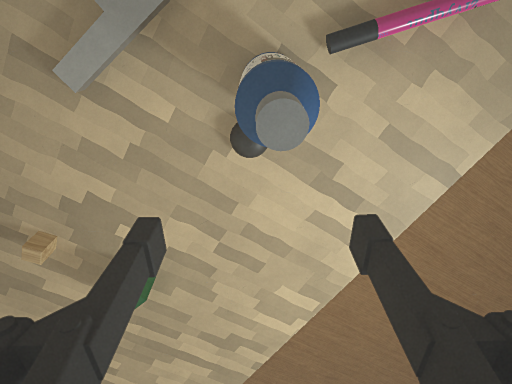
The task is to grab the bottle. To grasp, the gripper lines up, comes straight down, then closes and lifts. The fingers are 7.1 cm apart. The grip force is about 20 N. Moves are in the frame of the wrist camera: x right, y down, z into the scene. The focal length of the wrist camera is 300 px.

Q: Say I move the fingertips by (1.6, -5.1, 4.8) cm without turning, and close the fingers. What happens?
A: It's held firmly, and lifts cleanly.

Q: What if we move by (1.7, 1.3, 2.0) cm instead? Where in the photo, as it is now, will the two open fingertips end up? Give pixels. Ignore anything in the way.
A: (216, 257) and (375, 255)

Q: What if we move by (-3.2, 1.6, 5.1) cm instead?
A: (133, 250) and (262, 249)

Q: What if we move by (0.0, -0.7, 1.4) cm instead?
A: (174, 213) and (340, 211)

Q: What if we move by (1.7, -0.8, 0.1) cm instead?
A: (210, 212) and (395, 209)
